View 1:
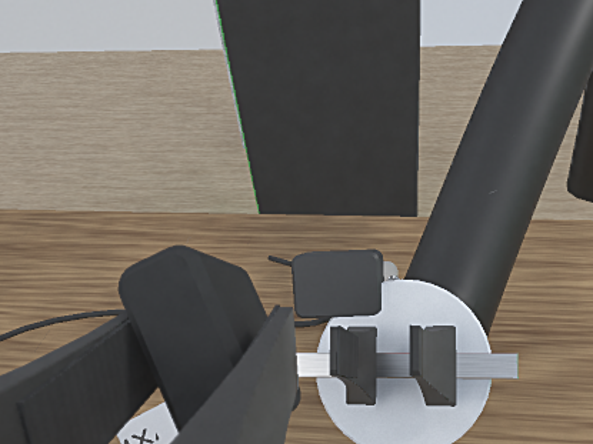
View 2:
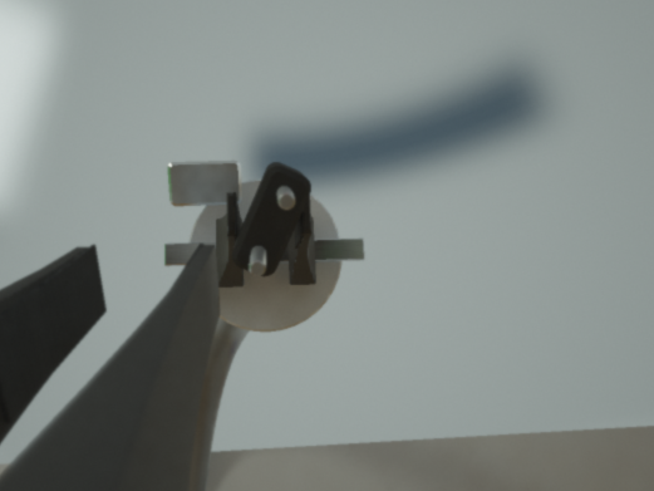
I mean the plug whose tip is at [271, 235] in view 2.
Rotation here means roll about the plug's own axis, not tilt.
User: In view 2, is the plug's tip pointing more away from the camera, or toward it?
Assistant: Toward

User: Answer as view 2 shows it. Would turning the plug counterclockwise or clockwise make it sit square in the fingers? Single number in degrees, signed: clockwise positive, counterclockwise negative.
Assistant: -24

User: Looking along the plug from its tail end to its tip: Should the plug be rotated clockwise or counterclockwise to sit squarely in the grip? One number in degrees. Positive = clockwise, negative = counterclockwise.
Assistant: 24

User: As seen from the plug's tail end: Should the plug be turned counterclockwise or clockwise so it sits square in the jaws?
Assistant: Clockwise

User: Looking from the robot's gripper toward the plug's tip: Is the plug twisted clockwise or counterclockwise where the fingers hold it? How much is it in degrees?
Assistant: Counterclockwise, 24°
